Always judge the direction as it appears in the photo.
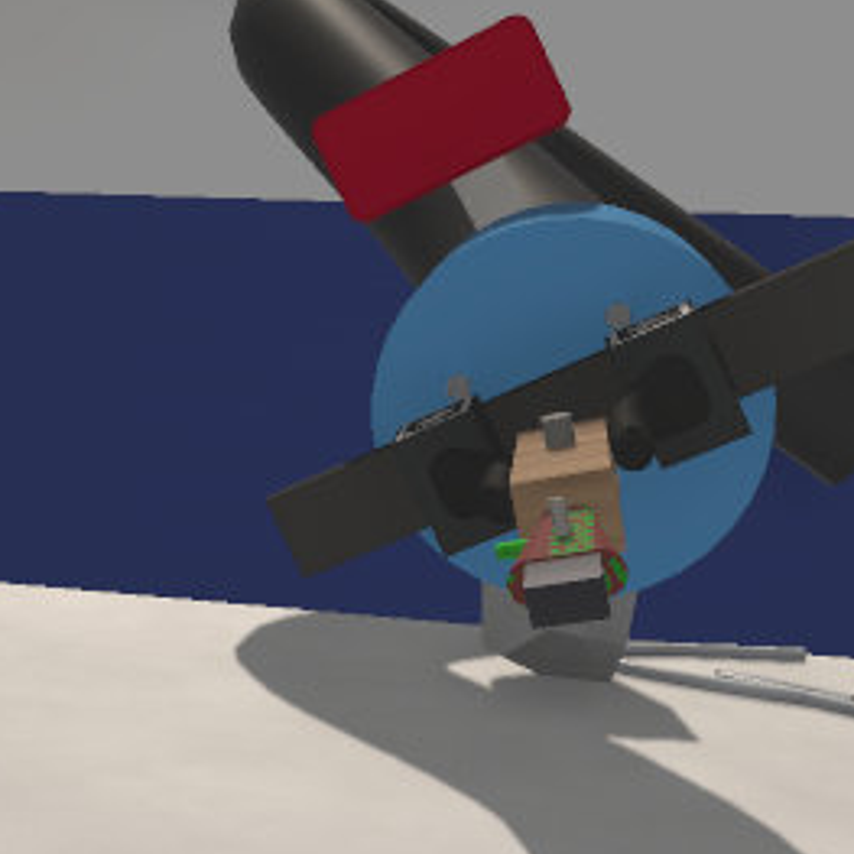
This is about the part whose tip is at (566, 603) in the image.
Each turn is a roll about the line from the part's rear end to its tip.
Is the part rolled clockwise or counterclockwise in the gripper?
Clockwise
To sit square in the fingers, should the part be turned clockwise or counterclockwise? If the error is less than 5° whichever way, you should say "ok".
Counterclockwise
